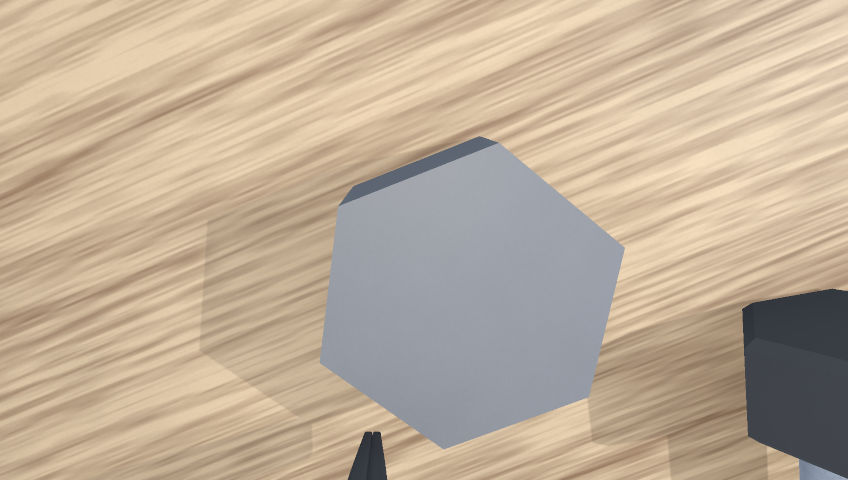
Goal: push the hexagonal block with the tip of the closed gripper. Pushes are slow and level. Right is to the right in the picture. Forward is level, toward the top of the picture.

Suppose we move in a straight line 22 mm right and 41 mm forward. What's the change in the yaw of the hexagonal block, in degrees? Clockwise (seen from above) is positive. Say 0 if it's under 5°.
0
